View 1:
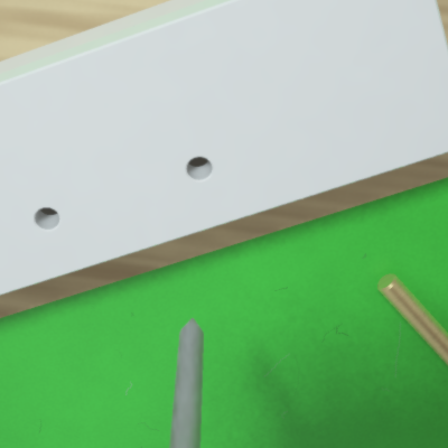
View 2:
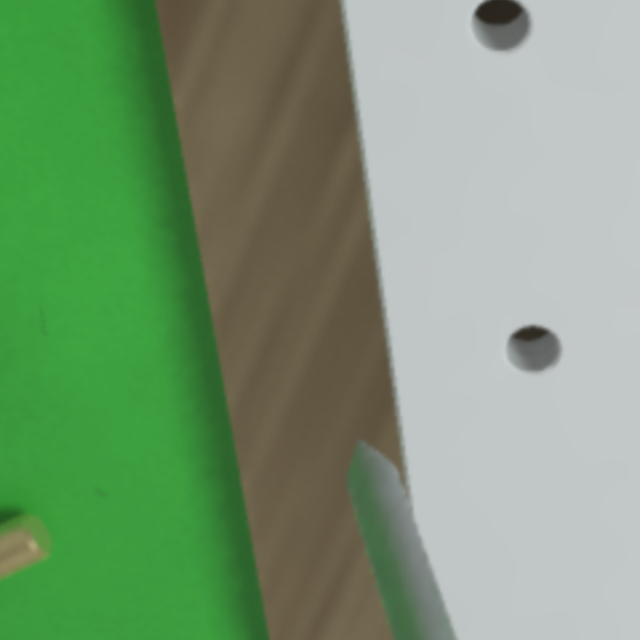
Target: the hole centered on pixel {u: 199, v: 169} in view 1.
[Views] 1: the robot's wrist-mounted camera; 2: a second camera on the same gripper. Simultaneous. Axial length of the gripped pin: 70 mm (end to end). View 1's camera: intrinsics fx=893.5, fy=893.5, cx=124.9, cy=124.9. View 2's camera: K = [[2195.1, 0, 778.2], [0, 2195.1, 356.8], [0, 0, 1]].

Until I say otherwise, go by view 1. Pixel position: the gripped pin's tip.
(192, 319)

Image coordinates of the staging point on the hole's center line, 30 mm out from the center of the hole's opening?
(210, 245)

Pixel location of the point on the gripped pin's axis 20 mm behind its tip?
(189, 377)

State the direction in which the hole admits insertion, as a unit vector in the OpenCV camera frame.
[0.02, -0.37, 0.93]

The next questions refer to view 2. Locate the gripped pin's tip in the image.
(360, 443)

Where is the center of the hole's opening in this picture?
(532, 350)

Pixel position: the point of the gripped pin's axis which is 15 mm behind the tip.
(391, 538)

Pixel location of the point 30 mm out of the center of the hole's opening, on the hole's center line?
(552, 527)

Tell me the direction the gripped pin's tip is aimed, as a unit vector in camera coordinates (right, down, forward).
[-0.31, -0.43, 0.85]

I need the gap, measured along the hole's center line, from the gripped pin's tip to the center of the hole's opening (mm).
27

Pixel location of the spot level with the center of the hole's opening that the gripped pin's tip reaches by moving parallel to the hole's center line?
(364, 290)

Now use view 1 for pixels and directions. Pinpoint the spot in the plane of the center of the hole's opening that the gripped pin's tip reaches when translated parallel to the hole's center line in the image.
(185, 243)

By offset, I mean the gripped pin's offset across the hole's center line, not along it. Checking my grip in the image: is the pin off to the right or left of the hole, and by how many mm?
Left, 4 mm

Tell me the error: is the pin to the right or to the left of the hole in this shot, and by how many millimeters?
To the left, 4 millimeters

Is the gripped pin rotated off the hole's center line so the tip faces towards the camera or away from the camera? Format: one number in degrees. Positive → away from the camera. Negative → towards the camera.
+9

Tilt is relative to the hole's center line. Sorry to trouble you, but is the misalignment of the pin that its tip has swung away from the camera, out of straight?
Yes

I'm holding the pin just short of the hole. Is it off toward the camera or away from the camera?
It's off away from the camera.

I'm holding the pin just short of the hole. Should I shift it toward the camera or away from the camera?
I should shift it toward the camera.

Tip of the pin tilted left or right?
Right

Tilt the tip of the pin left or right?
Left

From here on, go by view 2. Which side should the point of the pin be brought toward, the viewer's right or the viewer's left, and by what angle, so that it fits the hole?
The viewer's right, 10°

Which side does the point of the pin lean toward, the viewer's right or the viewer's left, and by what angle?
The viewer's left, 10°

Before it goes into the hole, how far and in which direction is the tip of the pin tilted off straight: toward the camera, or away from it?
2° away from the camera

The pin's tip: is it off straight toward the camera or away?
Away, by 2°.
